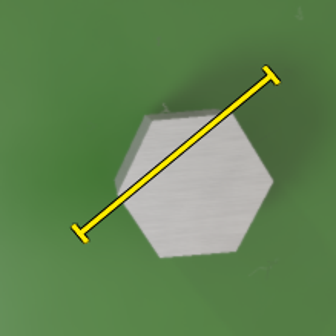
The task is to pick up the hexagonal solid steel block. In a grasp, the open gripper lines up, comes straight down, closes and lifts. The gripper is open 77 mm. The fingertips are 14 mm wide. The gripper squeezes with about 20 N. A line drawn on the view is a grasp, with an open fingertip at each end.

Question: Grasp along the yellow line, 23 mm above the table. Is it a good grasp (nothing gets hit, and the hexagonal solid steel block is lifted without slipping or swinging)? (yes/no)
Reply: yes
